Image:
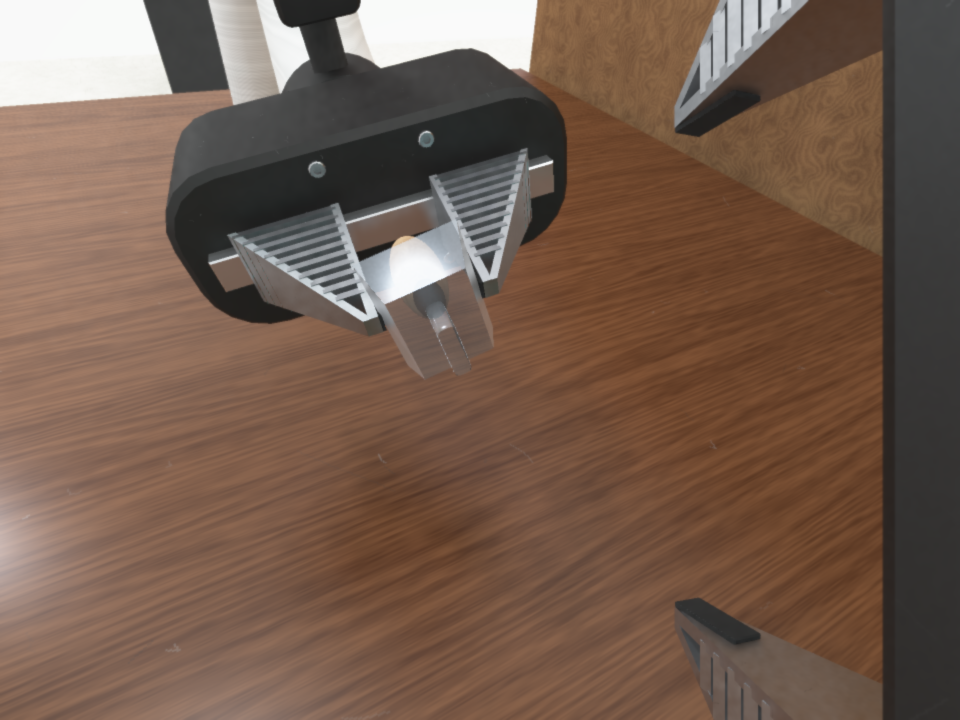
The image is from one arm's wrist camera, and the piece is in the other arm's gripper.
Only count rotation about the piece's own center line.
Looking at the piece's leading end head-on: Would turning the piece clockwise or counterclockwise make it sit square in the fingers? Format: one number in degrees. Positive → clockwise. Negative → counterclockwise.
+8
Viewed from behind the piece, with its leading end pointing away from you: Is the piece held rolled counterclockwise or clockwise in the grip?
clockwise
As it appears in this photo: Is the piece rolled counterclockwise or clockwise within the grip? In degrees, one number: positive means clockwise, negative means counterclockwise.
-8
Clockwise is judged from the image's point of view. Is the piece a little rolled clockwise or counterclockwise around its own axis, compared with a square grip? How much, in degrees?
counterclockwise, 8°
